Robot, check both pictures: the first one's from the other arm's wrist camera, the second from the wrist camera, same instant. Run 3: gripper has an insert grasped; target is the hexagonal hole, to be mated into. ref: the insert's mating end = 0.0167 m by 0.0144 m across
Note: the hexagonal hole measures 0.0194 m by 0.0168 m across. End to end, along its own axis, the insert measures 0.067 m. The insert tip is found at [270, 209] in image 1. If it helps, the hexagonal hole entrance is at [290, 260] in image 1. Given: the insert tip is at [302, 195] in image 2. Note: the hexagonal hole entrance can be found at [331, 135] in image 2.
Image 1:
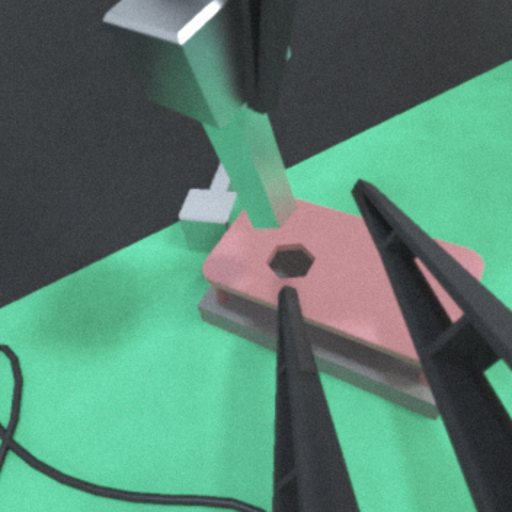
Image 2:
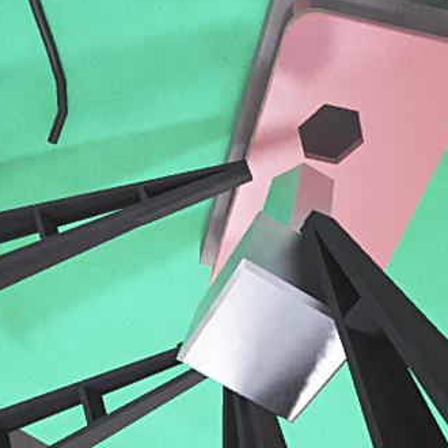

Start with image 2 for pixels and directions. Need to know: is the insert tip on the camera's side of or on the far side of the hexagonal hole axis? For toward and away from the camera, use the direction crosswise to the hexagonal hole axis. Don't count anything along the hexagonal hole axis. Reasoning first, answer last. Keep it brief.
Image 2: tip at [302, 195], hexagonal hole at [331, 135]
Image 1: tip at [270, 209], hexagonal hole at [290, 260]
Let g be the gap along the axis, d the offset away from image 2's camera, and s the offset to the right in image 2
s ≈ -9.9 mm
In image 2 it looks 11.8 mm out along the axis: 0.46 g + 0.88 d + 0.04 s = 11.8
In image 1 it looks 15.9 mm out along the axis: 0.64 g + 0.02 d + 0.77 s = 15.9
Solving: g = 36.9 mm, d = -5.4 mm
Answer: camera's side

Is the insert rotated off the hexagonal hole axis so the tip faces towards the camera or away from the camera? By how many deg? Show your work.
If it were straight, the insert would be seen about 32° from end-on
It's seen about 22° from end-on
Its tail end leans 32 - 22 = 10° towards the camera, so its tip points away from the camera
Answer: away, 10°

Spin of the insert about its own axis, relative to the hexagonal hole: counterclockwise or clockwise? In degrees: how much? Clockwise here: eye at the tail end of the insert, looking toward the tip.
clockwise, 14°

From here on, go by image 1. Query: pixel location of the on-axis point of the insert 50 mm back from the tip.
[212, 66]

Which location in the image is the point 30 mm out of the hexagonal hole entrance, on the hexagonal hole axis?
[288, 202]

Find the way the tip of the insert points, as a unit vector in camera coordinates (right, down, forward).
[0.28, 0.49, 0.82]

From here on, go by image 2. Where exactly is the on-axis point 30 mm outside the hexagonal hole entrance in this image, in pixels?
[344, 191]

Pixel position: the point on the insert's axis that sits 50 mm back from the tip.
[279, 299]

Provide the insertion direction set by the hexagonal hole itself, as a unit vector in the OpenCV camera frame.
[0.06, -0.66, 0.75]

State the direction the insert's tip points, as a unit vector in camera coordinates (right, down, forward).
[0.23, -0.52, 0.82]

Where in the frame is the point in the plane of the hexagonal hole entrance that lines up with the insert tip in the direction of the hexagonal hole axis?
[291, 125]

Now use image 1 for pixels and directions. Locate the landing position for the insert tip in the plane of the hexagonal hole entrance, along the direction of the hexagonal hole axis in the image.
[277, 282]

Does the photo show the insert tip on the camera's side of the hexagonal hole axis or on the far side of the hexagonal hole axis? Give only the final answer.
camera's side
